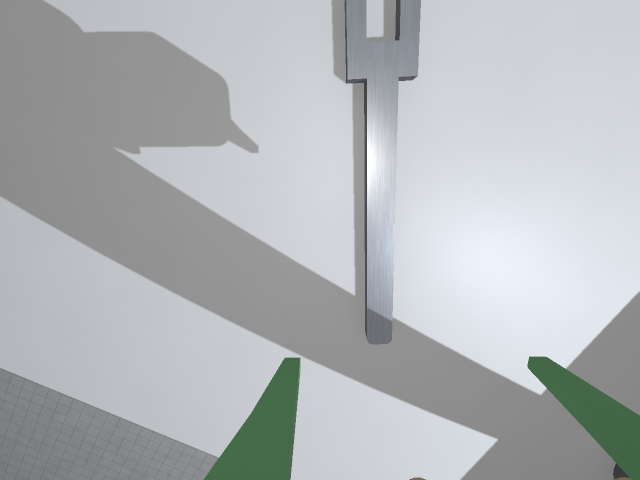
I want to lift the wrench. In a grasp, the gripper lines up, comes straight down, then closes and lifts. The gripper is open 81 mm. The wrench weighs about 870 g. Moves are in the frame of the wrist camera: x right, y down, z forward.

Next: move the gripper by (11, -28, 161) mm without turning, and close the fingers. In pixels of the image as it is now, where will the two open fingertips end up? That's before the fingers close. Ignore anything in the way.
(325, 257) and (415, 256)

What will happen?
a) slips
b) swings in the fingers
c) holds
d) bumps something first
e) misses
b

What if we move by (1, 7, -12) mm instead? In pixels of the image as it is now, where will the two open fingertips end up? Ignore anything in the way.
(301, 400) and (557, 399)

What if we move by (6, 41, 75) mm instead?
(318, 378) and (452, 378)

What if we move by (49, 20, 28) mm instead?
(413, 380) and (593, 379)

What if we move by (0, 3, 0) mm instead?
(300, 371) and (528, 370)

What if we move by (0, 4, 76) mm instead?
(308, 318) and (441, 317)

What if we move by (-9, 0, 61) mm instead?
(292, 317) and (436, 317)
